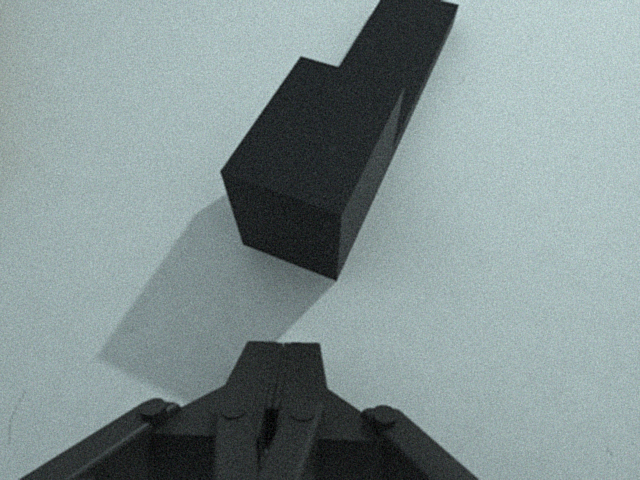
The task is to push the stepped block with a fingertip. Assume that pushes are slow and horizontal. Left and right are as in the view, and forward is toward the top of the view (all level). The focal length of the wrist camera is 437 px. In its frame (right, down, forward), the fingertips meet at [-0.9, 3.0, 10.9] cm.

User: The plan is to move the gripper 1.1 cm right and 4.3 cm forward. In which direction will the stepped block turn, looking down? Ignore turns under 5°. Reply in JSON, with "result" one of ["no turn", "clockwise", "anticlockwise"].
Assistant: {"result": "no turn"}

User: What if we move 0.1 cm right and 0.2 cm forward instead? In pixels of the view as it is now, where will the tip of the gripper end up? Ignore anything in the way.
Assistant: [286, 354]
